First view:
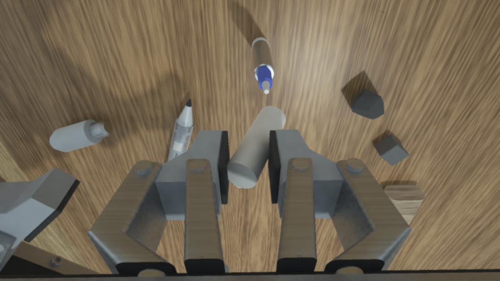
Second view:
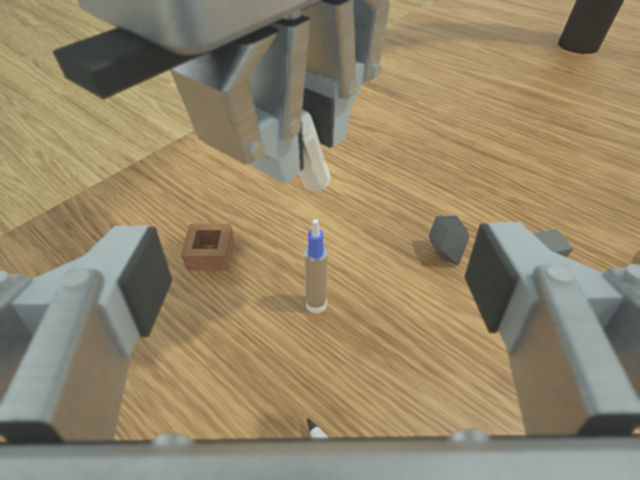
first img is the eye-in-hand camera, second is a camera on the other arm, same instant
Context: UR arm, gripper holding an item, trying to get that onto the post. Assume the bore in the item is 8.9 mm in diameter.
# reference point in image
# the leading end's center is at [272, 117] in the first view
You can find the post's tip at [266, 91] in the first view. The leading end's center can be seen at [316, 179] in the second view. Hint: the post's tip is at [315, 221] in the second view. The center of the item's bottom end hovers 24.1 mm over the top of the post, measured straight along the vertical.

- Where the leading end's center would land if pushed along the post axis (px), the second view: [316, 219]
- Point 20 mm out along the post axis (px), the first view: [269, 112]
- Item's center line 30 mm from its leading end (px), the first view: [247, 163]
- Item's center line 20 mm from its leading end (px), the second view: [305, 151]
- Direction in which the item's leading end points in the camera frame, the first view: [0.36, -0.60, 0.72]
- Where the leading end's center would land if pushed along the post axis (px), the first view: [268, 91]
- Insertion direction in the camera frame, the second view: [0.00, 0.66, 0.76]
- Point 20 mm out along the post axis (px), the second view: [315, 188]
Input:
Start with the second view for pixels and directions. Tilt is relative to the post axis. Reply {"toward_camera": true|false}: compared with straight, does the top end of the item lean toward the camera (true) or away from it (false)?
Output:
{"toward_camera": true}
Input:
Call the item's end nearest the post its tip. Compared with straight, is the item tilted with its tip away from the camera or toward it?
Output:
It's tilted with its tip away from the camera.
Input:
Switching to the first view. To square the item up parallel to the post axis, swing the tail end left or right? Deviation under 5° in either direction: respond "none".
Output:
Right
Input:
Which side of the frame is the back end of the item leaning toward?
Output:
Left
